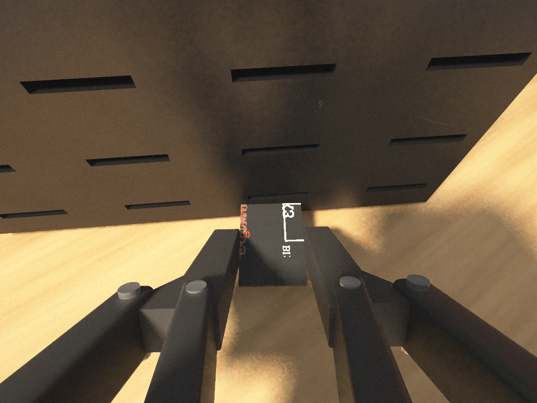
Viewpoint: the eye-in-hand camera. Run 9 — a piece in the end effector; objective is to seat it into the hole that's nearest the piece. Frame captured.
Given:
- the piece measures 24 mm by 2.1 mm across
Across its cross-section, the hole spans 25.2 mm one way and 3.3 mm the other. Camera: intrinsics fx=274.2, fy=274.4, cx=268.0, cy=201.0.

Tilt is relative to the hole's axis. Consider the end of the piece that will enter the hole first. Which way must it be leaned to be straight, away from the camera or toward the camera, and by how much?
Away from the camera, 5°
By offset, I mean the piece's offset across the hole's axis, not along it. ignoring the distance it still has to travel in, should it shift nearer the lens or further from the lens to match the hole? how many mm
nearer the lens, 1.7 mm
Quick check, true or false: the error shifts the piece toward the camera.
False
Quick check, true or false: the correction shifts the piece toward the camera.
True
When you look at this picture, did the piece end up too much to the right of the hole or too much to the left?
left
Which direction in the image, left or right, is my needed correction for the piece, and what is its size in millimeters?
Right, 3.7 mm
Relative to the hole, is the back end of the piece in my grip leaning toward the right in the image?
No
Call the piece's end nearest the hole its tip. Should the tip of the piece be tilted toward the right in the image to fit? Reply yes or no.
no
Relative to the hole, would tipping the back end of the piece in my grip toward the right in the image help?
Yes
